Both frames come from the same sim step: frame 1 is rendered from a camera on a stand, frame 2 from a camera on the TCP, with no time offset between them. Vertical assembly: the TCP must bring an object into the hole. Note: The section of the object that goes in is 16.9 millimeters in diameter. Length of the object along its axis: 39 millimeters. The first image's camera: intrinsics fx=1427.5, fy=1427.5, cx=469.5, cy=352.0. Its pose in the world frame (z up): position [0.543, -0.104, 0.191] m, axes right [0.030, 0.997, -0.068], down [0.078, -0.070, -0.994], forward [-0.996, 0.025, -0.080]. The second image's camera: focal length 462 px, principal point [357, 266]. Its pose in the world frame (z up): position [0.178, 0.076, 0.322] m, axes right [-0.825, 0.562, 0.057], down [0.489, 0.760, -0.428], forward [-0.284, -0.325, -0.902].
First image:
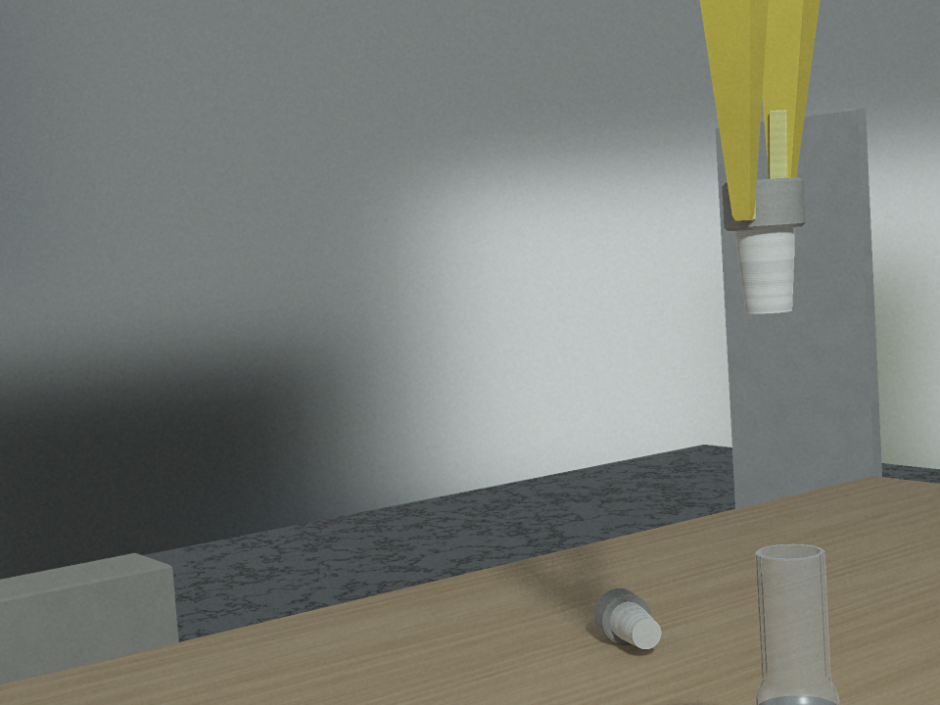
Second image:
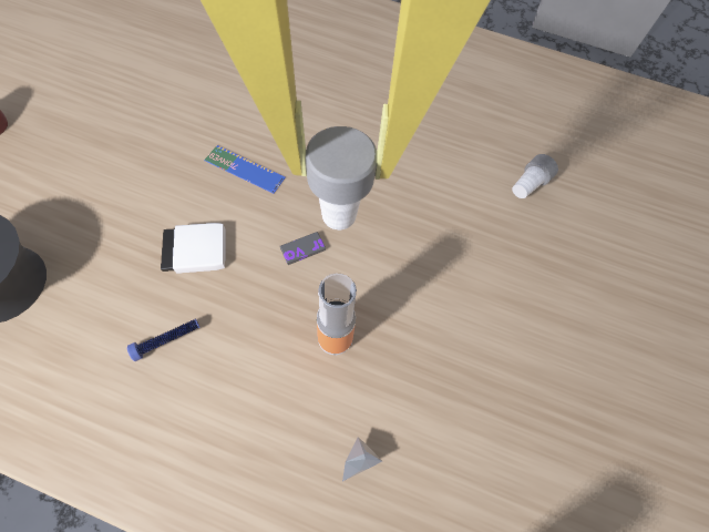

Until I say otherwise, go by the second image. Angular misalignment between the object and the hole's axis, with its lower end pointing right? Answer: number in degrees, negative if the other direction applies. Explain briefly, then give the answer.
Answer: Lower end at [339, 215]
30 mm back along its center line: [341, 169]
If it were straight, that would be at [341, 169]
The difference has a component of 0.0 px right
At about 2.91 px/mm, that's 0.0 / 2.91 = 0.0 mm
Its back end leans asin(0.0 / 30) = 0° that way
=> 0

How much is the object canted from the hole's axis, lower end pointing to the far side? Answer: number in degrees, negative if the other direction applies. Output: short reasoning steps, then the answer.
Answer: Lower end at [339, 215]
30 mm back along its center line: [341, 169]
If it were straight, that would be at [341, 169]
The difference has a component of 0.0 px to the far side
At about 2.37 px/mm, that's 0.0 / 2.37 = 0.0 mm
Its back end leans asin(0.0 / 30) = 0° that way
=> 0

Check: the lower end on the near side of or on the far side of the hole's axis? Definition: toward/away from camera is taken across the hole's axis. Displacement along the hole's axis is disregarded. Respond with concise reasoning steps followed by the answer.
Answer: The second image: lower end at [339, 215], hole at [337, 290]
The first image: lower end at [768, 311], hole at [789, 551]
Let g be the gap along the axis, d the offset away from the second image's camera, and s the offset to the right in the second image
s ≈ -0.7 mm
In the second image it looks 30.0 mm out along the axis: 0.38 g + 0.92 d = 30.0
In the first image it looks 70.7 mm out along the axis: 0.97 g + 0.08 d + 0.21 s = 70.7
Solving: g = 72.8 mm, d = 2.5 mm
=> far side

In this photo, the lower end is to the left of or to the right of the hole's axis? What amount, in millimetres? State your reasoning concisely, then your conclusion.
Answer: Lower end at [339, 215], hole at [337, 290]
Gap along the axis ≈ 72.5 mm
Pushed straight in, it lands at [336, 285]
Its miss has a component of 1.3 px left
Scale that way ≈ 1.85 px/mm
Offset = 1.3 / 1.85 = 0.7 mm
=> 0.7 mm left
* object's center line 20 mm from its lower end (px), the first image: [765, 244]
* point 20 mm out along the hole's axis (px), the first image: [786, 485]
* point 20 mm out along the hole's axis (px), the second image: [338, 274]
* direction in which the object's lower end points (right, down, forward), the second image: [-0.06, 0.43, 0.90]
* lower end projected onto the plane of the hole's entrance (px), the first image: [781, 551]
